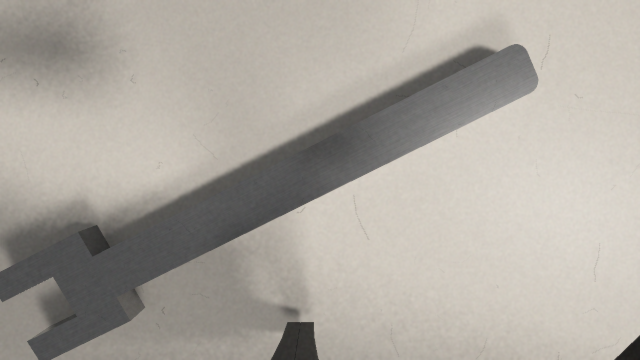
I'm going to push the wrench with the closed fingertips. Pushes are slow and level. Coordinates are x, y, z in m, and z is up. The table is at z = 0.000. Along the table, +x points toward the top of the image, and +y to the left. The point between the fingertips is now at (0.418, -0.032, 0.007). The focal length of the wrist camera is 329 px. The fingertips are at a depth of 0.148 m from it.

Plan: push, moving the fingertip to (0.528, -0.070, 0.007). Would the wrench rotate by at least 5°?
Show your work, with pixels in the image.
The push goes from (301, 331) to (391, 79).
In the image, it goes mostly up.
The center of mass is at (237, 209).
The push's line passes right of the center of mass.
Pushing up, right of the center of mass, turns it counterclockwise.
Answer: Yes
